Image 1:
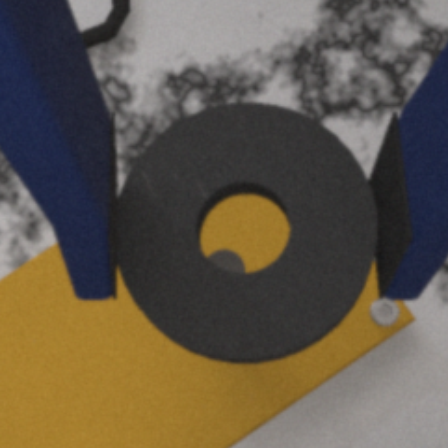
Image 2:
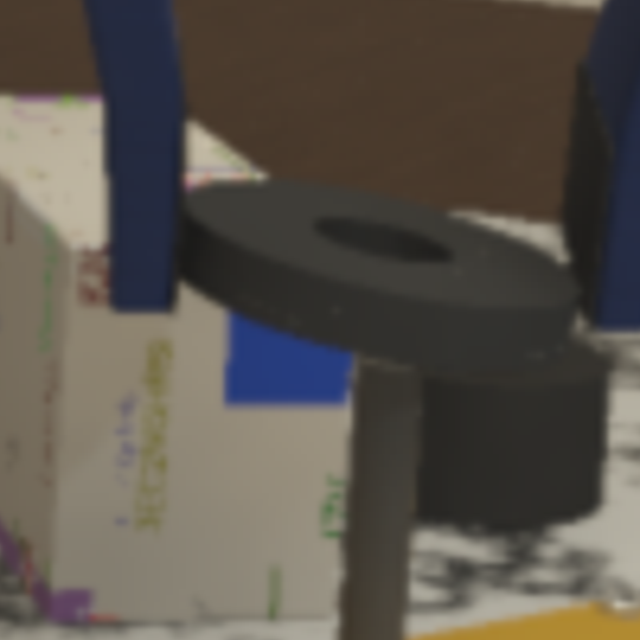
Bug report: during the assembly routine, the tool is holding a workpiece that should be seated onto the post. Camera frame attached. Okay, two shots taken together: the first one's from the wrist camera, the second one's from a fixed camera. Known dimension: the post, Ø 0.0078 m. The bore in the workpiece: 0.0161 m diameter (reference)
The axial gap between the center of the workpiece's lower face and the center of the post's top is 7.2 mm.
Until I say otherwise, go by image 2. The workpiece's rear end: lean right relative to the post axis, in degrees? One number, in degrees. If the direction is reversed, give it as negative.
9

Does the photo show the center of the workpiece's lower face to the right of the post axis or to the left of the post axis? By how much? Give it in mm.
Left, 3 mm

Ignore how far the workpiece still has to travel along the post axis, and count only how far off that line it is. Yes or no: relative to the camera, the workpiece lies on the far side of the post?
No

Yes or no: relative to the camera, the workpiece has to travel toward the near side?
No
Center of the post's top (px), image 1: (224, 269)
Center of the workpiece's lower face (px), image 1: (245, 237)
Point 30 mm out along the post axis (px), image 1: (236, 234)
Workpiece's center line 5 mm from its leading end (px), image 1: (243, 230)
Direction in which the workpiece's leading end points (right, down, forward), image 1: [0.15, 0.20, 0.97]
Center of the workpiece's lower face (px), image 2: (368, 304)
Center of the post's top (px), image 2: (390, 358)
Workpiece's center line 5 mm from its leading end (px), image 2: (378, 261)
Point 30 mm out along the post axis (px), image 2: (407, 96)
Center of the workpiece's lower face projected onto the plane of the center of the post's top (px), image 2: (364, 367)
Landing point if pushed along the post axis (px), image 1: (242, 246)

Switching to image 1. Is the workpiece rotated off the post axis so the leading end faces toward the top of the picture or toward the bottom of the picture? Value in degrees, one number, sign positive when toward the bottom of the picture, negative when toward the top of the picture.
2

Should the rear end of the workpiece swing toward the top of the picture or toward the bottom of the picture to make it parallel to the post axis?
Down
